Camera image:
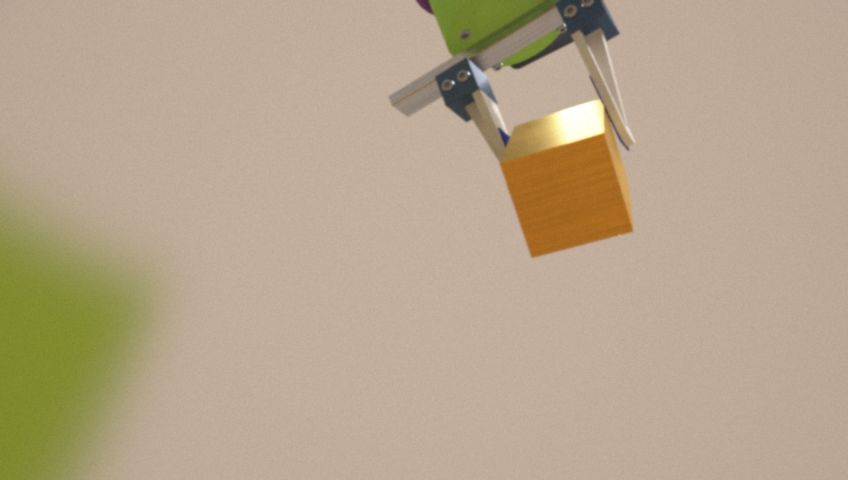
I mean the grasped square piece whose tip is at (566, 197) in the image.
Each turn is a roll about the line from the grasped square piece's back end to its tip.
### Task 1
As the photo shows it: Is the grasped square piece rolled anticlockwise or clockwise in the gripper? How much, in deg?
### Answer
12° clockwise

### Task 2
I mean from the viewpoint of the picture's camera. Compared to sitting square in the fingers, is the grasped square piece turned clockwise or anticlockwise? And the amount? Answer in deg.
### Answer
12° clockwise
